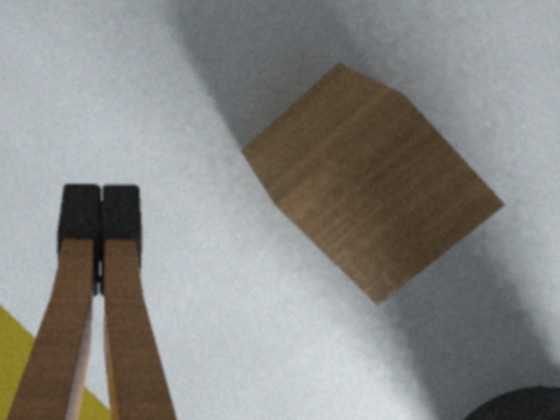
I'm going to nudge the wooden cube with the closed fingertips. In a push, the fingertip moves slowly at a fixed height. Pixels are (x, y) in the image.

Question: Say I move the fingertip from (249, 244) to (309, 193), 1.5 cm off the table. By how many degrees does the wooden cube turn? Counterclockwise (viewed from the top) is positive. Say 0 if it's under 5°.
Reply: 0
